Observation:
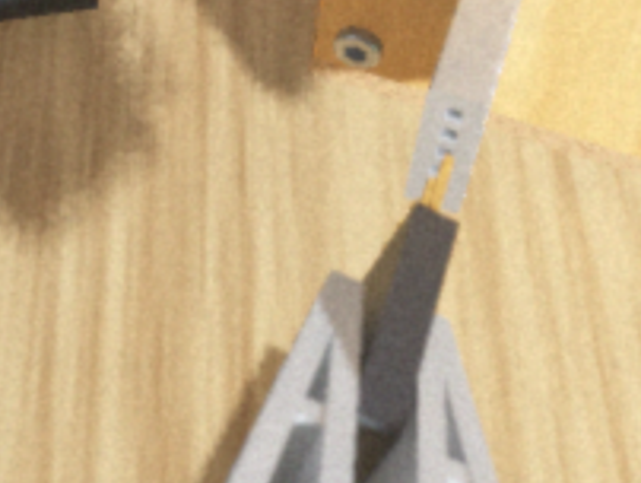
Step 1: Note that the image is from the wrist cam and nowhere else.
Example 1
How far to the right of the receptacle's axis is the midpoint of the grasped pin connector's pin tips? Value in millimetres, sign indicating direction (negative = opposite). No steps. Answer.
-1.0
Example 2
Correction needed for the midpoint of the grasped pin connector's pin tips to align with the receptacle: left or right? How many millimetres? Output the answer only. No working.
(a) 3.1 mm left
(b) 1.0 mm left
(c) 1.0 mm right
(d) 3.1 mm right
c
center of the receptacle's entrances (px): x=443, y=153
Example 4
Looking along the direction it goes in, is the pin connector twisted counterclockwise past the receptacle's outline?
No.
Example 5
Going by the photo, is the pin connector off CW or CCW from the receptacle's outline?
It's off 14.7° CW.
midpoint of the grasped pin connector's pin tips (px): x=418, y=202
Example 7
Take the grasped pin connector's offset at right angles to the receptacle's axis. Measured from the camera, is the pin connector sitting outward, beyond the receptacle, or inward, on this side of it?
Inward
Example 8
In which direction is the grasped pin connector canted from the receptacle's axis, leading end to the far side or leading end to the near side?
far side
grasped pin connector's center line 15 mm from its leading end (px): x=382, y=318
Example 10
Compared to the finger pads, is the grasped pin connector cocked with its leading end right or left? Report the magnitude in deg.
3.9° right
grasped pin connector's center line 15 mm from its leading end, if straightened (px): x=374, y=336
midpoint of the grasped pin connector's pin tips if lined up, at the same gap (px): x=420, y=227
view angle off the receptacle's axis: 55.4°
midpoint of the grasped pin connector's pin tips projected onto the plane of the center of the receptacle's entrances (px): x=441, y=128
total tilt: 11.5°
